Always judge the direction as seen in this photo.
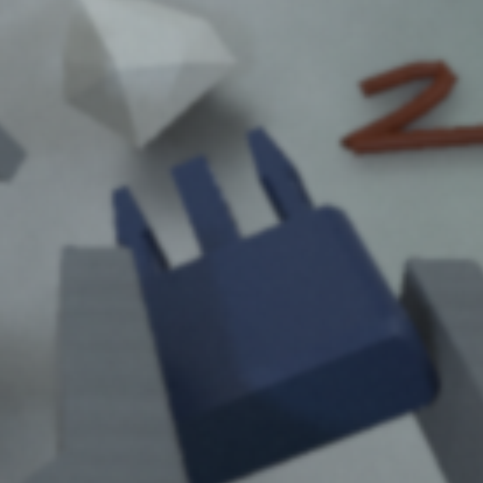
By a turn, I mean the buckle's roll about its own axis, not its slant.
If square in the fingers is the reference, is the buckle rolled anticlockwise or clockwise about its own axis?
anticlockwise
